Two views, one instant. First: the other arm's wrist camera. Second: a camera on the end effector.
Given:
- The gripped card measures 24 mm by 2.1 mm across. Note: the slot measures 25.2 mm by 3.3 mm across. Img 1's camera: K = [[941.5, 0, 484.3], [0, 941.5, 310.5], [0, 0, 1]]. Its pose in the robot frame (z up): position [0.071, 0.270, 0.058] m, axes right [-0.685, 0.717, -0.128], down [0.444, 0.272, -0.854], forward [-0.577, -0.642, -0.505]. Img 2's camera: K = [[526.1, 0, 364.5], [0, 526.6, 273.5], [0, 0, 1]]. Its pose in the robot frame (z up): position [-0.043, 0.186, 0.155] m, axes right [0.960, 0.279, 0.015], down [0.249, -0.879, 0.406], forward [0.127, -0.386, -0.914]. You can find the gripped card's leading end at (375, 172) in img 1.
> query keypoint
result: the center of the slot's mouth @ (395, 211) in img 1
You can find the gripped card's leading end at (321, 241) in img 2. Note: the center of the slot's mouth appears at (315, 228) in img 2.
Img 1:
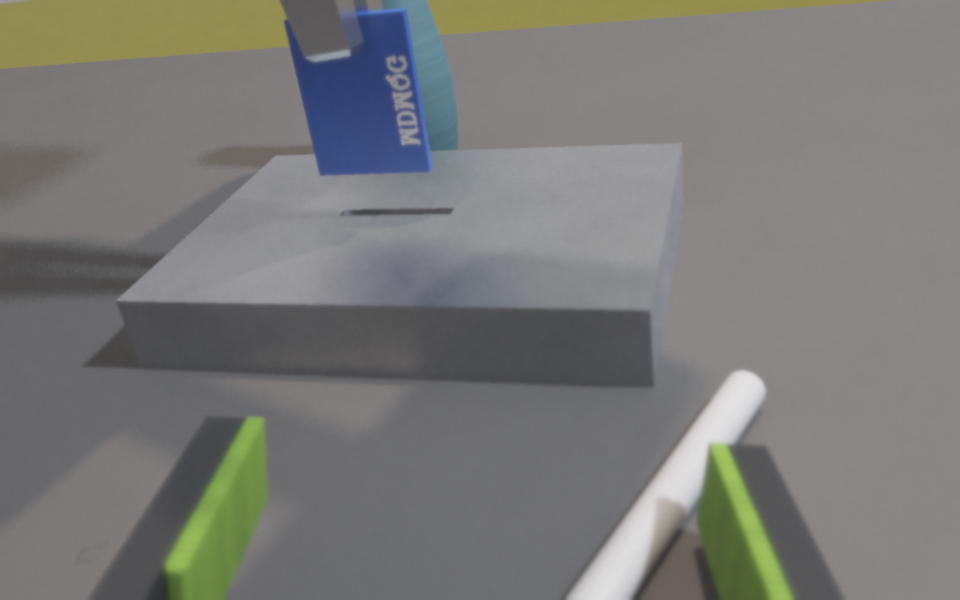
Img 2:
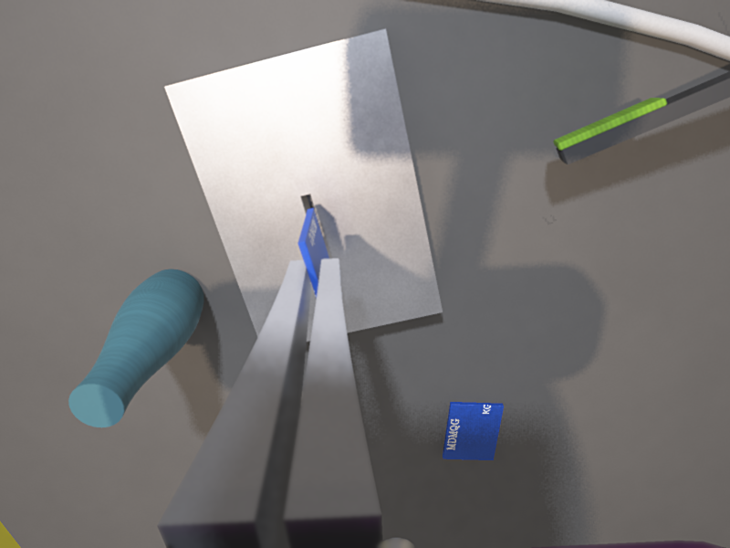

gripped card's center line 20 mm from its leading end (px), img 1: (356, 76)
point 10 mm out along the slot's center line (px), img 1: (386, 167)
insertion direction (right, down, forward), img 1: [0.13, 0.85, 0.50]
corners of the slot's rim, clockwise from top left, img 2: (300, 196), (310, 194), (329, 259), (320, 261)
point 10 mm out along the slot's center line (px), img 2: (313, 238)
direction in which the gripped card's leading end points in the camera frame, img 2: [-0.02, -0.41, 0.91]
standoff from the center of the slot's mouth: 9.9 mm
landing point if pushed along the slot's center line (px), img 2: (322, 231)
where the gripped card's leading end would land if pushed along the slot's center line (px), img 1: (384, 216)
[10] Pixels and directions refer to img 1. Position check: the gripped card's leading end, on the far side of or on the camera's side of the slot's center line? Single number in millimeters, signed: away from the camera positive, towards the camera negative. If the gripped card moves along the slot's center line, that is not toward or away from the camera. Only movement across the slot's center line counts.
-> -1.4
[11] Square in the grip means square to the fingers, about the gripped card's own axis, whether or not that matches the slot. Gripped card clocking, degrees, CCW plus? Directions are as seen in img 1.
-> +12°
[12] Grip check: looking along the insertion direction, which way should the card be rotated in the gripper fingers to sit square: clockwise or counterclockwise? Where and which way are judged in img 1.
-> Clockwise
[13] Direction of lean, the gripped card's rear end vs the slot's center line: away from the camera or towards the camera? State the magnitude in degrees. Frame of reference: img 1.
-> 0 deg
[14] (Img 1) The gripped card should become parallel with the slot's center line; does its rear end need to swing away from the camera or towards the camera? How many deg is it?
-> 0 deg
